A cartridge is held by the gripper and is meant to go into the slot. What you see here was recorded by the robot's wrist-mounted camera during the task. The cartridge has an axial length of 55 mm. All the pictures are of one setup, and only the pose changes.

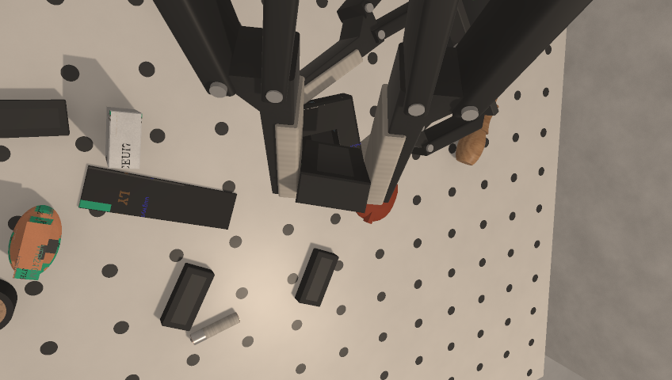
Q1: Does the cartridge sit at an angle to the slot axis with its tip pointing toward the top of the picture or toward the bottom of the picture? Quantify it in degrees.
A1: up, 2°

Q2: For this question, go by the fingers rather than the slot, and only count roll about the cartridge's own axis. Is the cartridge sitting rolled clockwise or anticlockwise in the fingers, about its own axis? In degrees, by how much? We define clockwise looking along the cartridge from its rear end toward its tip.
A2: clockwise, 5°

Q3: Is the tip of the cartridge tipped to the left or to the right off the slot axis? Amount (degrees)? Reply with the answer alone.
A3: right, 10°

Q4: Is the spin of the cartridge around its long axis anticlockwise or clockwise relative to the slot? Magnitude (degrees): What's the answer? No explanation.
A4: clockwise, 21°

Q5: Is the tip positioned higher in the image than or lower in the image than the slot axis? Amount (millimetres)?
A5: higher, 1 mm

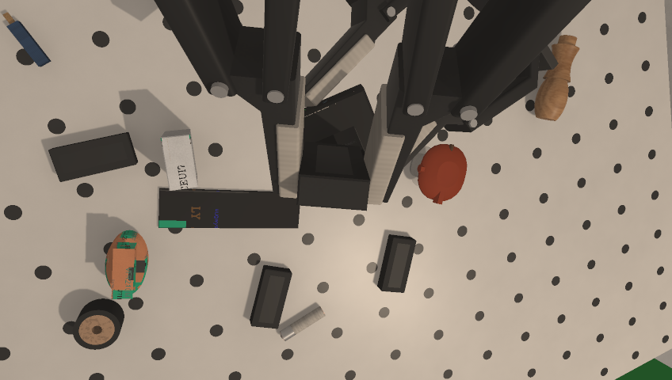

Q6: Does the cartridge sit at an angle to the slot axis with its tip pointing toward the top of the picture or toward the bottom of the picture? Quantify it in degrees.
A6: 0°

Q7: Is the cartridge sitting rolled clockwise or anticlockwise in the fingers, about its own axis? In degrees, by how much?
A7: 0°

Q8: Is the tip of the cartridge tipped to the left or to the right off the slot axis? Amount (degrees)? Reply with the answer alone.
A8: 0°

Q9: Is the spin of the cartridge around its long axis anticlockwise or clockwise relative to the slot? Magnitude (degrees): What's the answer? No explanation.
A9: clockwise, 28°

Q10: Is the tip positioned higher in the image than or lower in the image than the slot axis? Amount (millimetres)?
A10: 0 mm

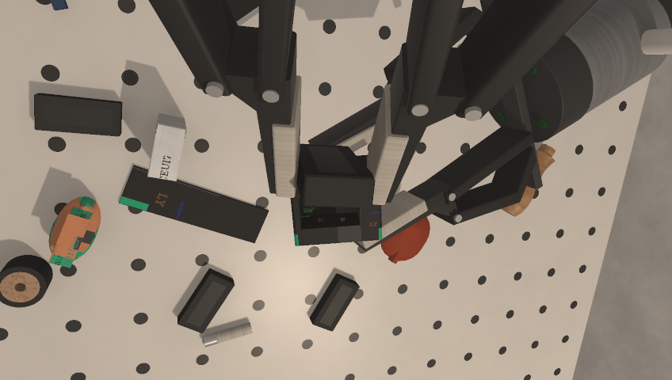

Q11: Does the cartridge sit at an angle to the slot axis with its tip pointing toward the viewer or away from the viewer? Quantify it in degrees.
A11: 0°

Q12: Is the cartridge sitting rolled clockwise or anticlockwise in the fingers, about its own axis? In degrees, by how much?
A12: 0°

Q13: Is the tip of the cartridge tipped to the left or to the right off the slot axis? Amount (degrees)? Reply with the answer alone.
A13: left, 7°

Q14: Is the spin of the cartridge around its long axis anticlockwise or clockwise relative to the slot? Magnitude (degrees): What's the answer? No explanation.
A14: clockwise, 8°

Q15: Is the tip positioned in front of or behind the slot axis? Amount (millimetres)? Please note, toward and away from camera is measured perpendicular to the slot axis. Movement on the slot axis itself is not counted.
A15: in front, 29 mm

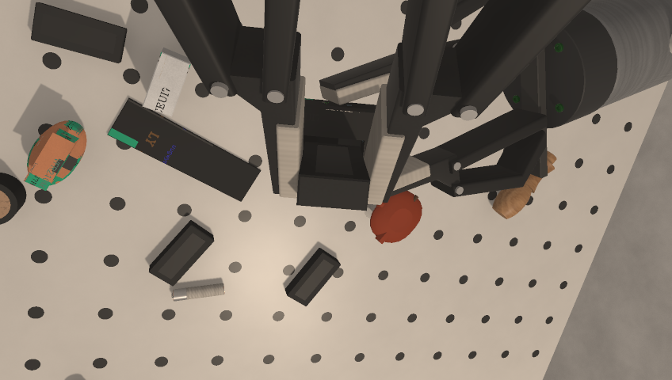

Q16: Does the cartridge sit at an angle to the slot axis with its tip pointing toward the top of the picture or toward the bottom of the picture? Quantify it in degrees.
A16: 0°

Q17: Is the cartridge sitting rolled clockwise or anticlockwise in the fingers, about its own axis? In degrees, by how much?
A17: 0°

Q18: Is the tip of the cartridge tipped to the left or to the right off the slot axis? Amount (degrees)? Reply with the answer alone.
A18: 0°

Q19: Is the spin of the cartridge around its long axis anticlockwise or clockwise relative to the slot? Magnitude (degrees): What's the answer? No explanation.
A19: 0°

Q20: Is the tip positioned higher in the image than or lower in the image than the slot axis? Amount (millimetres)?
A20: 0 mm

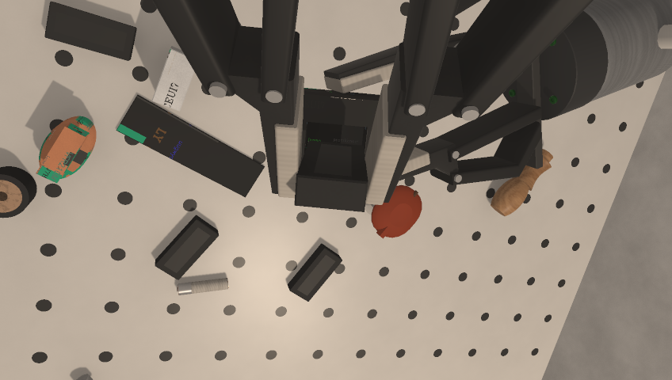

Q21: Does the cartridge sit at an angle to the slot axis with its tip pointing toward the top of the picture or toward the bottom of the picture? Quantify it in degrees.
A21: up, 2°

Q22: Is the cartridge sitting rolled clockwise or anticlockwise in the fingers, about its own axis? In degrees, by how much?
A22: 0°

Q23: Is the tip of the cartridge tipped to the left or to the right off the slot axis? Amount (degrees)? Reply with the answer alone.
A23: right, 3°

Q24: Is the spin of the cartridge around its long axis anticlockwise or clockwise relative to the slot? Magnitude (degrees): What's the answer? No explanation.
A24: 0°

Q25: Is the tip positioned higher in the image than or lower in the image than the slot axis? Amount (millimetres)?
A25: lower, 4 mm

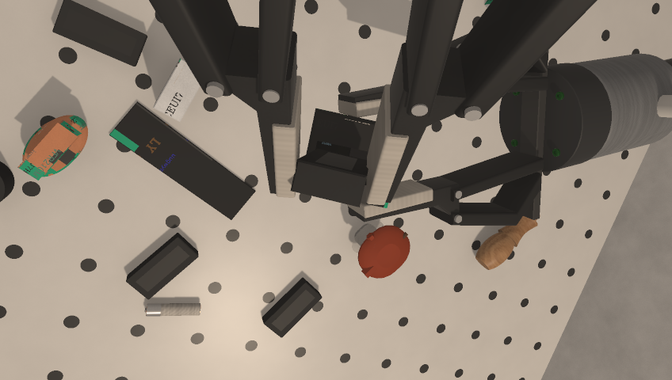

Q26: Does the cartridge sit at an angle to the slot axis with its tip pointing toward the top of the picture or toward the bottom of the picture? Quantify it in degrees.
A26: down, 2°

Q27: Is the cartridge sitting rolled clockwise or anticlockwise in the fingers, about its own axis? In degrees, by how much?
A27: clockwise, 8°

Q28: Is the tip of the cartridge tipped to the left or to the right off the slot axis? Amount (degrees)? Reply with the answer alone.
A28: right, 8°

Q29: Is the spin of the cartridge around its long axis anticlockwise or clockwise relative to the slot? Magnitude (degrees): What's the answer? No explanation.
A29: 0°

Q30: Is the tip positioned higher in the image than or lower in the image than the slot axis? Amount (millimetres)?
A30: 0 mm

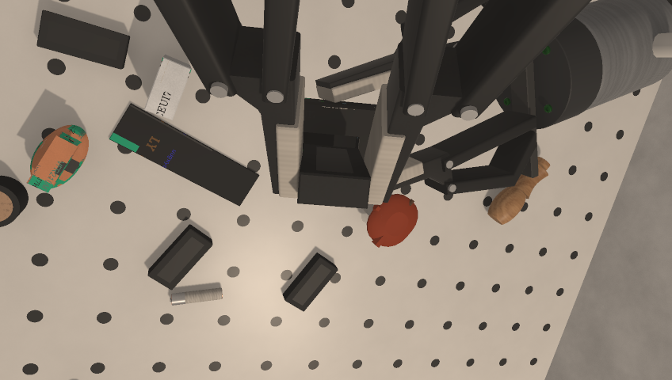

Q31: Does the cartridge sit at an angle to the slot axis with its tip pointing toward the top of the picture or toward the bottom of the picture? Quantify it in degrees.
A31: 0°

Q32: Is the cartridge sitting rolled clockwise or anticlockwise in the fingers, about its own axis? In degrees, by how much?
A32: 0°

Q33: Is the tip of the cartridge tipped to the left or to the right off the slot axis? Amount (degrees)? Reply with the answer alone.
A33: left, 1°

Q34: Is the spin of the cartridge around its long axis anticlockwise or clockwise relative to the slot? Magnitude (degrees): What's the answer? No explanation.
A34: 0°

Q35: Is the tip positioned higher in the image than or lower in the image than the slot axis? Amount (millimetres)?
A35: lower, 2 mm

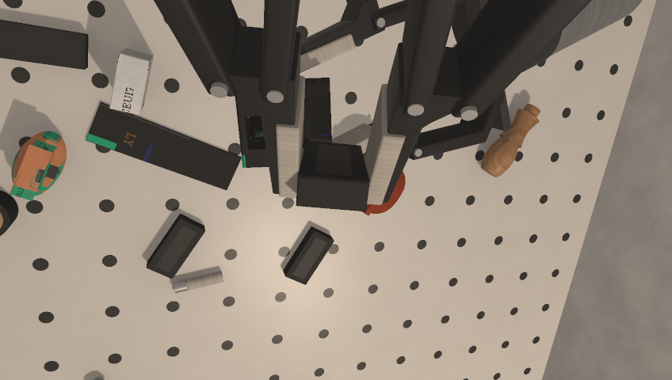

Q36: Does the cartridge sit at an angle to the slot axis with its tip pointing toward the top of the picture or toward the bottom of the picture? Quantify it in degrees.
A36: down, 1°

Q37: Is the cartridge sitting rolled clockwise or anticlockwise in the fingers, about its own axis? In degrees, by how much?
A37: 0°

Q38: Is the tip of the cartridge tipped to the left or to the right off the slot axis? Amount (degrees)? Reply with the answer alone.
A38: right, 1°

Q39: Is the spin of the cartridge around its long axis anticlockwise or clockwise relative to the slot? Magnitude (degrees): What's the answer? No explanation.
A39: clockwise, 7°

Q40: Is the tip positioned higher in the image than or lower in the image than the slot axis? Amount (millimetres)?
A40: lower, 8 mm
